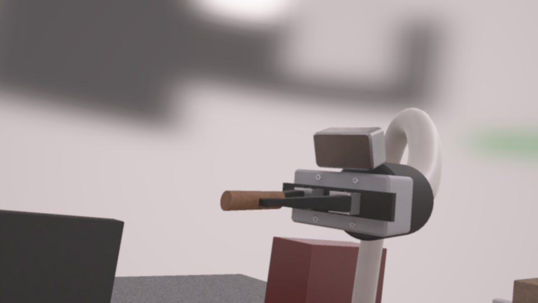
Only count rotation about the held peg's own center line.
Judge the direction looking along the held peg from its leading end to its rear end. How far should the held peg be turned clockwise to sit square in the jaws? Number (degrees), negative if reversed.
-15

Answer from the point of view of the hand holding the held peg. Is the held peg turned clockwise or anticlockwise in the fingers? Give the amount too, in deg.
15° anticlockwise

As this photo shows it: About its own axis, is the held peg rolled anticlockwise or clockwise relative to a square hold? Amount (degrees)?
15° clockwise
